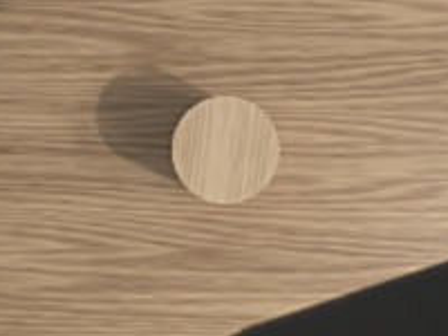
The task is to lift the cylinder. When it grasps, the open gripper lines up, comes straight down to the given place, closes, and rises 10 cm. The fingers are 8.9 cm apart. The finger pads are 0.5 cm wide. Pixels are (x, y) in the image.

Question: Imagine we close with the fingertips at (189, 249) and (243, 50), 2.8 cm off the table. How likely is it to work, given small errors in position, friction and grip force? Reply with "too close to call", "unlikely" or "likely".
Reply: likely
